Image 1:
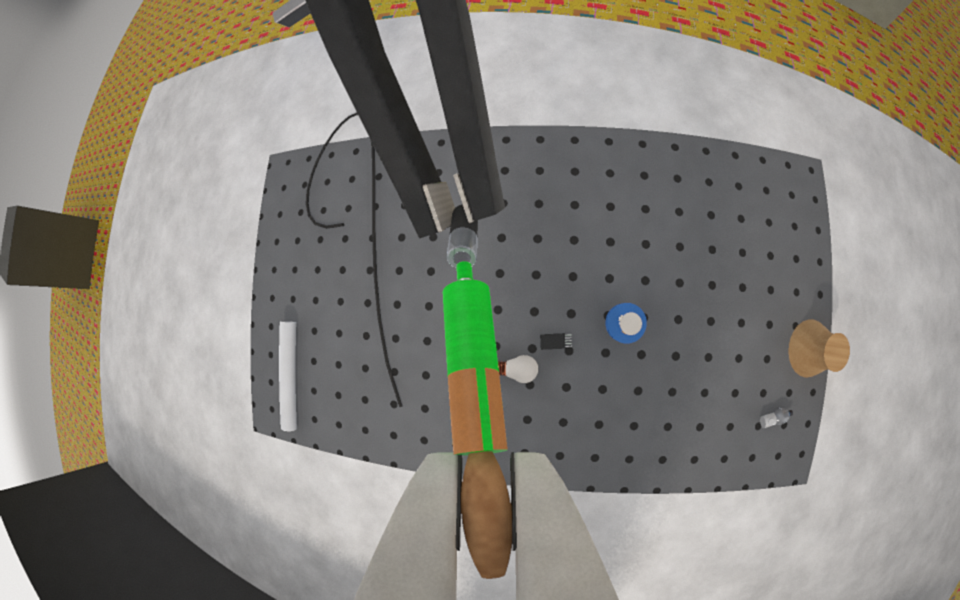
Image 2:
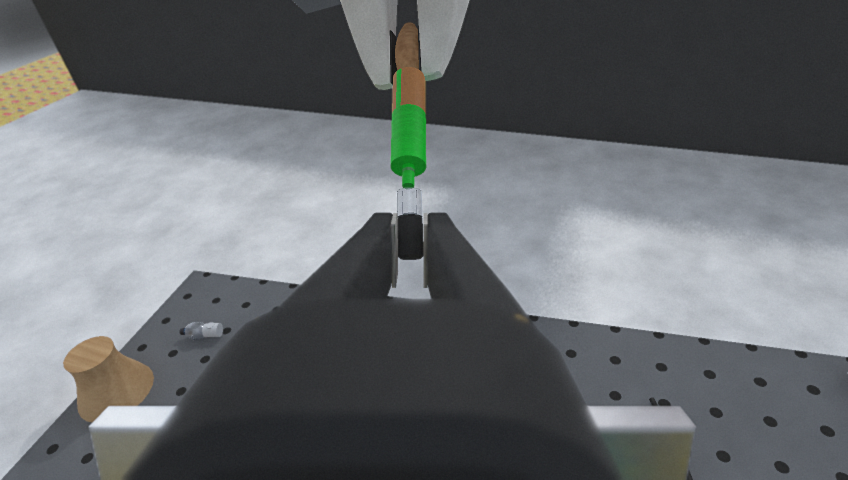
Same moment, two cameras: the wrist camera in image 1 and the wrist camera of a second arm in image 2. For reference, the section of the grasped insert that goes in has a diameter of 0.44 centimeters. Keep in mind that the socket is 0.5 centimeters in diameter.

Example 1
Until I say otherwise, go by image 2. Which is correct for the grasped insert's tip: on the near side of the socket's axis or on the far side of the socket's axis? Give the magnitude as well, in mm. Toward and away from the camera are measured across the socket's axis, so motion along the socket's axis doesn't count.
Far side, 1 mm

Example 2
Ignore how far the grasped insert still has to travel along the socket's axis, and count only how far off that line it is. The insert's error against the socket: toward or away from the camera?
Away

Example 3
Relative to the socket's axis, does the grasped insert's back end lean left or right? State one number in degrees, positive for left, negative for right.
-1

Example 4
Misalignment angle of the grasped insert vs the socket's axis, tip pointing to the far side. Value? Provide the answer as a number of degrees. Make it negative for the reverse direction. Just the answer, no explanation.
-19
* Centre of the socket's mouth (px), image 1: (461, 258)
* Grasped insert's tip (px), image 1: (463, 265)
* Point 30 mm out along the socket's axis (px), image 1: (456, 339)
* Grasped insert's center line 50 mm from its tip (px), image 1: (479, 444)
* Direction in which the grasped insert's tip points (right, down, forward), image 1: [-0.10, -0.90, 0.42]
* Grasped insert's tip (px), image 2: (408, 186)
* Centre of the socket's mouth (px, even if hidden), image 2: (409, 190)
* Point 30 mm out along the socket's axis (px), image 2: (407, 110)
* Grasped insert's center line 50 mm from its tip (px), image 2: (409, 83)
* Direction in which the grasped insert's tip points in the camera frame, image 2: [0.01, 0.87, -0.49]
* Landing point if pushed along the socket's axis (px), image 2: (408, 191)
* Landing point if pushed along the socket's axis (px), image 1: (464, 261)
